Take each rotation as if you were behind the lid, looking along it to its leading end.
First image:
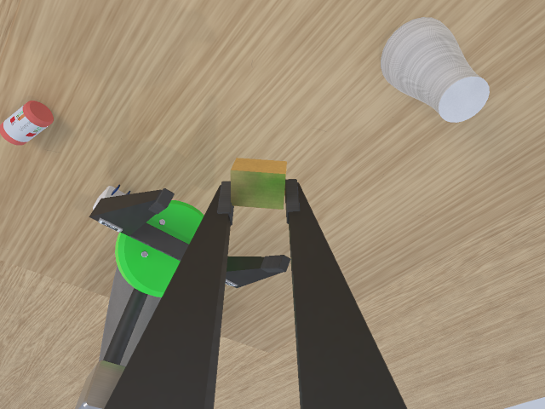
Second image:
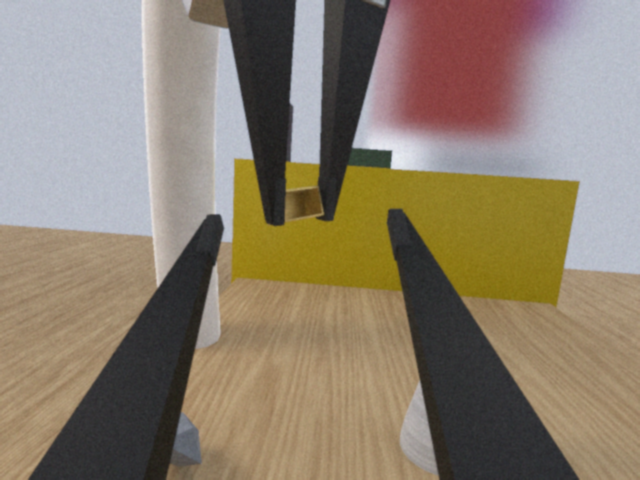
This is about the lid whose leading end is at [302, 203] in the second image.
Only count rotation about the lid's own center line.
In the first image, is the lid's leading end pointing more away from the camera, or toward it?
away
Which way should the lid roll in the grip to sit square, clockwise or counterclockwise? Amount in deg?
counterclockwise, 5°
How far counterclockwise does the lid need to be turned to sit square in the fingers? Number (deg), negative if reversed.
5
